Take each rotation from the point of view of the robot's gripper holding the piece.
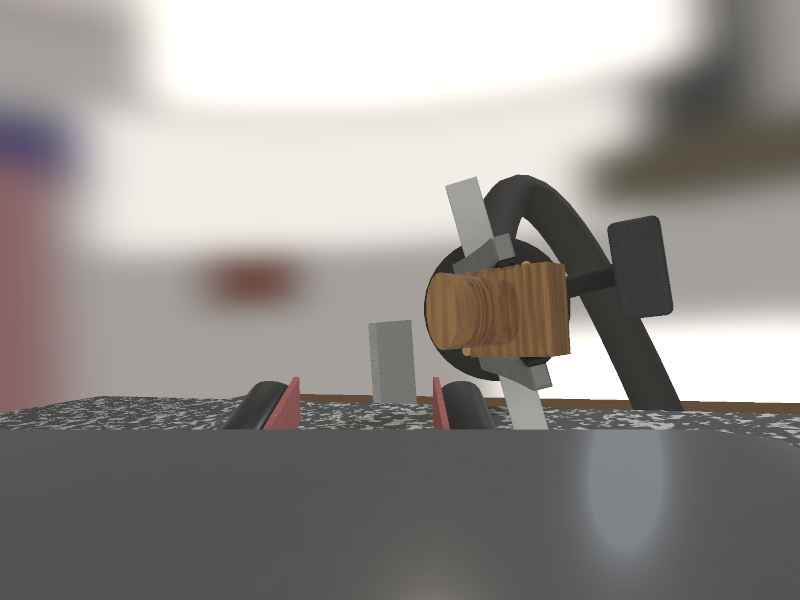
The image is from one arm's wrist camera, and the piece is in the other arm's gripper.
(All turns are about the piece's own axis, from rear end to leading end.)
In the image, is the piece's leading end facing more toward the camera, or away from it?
toward
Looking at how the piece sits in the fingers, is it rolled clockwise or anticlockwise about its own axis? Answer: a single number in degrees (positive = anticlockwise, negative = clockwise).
9
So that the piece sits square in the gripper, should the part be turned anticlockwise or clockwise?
clockwise
